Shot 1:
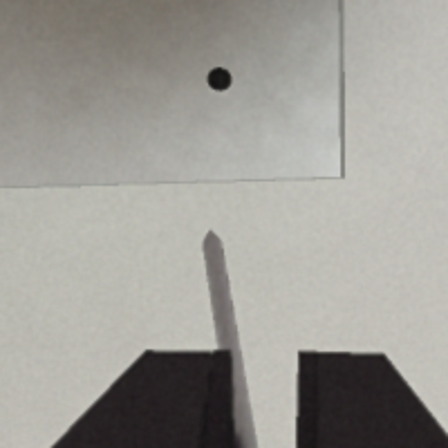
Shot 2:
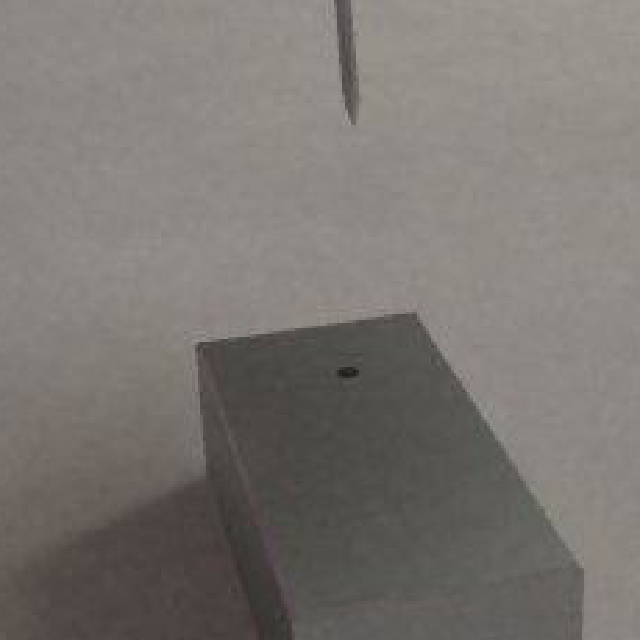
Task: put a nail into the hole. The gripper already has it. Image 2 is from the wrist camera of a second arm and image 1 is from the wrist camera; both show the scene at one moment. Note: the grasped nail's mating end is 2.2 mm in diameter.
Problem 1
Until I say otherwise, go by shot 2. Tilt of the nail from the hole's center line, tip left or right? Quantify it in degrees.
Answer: right, 3.0 degrees

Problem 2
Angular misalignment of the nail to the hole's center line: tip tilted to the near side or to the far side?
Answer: near side

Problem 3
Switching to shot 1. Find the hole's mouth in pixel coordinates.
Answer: (219, 79)

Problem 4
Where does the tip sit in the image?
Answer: (210, 230)

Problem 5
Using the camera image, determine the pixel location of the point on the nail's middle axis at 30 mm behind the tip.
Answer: (234, 382)

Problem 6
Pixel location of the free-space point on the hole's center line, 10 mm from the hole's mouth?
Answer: (216, 111)

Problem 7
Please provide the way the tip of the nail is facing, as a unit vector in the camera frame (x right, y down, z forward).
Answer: [-0.14, -0.59, 0.80]

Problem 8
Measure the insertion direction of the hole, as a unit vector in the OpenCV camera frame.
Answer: [-0.03, -0.62, 0.79]

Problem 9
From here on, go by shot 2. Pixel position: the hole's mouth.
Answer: (348, 372)

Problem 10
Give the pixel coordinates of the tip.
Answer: (354, 126)

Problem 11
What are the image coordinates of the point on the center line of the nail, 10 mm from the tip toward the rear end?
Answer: (347, 49)

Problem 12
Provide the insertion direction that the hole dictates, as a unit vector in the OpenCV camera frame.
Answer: [0.03, 0.88, 0.47]

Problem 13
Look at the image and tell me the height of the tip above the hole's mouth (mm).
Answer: 36 mm

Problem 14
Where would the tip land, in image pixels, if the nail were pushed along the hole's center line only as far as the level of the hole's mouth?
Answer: (363, 370)

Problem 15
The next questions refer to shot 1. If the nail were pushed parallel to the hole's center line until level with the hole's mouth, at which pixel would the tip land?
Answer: (220, 95)
